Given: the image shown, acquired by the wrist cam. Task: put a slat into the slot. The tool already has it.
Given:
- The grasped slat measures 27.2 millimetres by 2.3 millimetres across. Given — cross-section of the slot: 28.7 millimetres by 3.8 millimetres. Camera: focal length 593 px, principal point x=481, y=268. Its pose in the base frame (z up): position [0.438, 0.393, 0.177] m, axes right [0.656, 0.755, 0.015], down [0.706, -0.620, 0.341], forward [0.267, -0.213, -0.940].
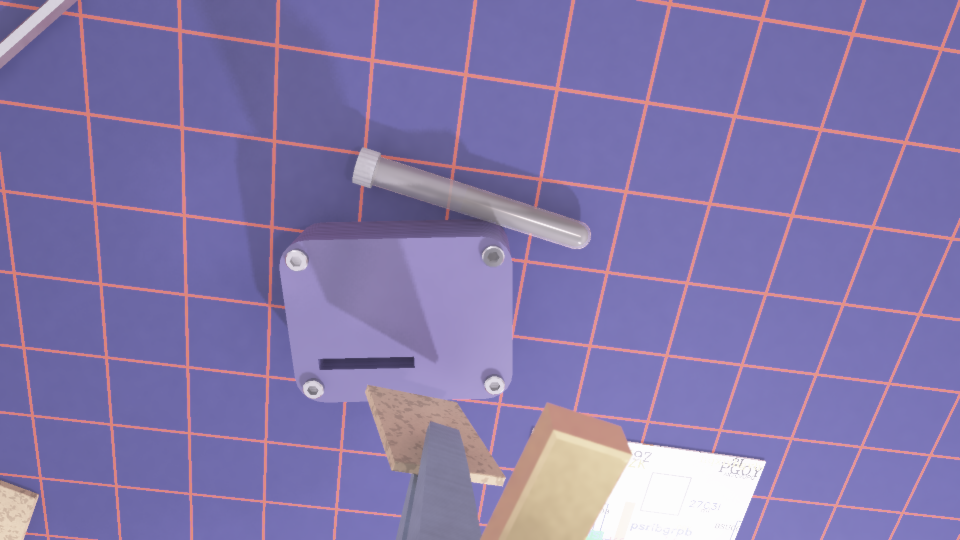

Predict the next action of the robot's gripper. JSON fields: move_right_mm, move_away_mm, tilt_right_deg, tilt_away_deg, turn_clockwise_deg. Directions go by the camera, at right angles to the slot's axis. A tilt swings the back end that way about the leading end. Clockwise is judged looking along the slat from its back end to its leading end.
{"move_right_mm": -15.2, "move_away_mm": -0.7, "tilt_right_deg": -16, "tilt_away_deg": 11, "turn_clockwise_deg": -22}

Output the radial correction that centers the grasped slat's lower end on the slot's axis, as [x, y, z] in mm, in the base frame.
[-13.1, -7.8, 0.0]

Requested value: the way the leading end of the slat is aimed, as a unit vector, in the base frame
[-0.13, -0.30, -0.95]

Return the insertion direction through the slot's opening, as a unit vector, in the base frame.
[0.00, 0.00, -1.00]

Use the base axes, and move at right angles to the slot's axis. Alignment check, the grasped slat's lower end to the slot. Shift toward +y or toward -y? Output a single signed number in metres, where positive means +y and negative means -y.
-0.0078
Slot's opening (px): x=366, y=363
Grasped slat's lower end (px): x=412, y=397
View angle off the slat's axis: 28.3 degrees
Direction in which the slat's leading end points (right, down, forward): [-0.32, -0.23, 0.92]
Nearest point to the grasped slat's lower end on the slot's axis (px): x=360, y=382
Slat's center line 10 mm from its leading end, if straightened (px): x=408, y=417
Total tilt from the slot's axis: 18.9 degrees
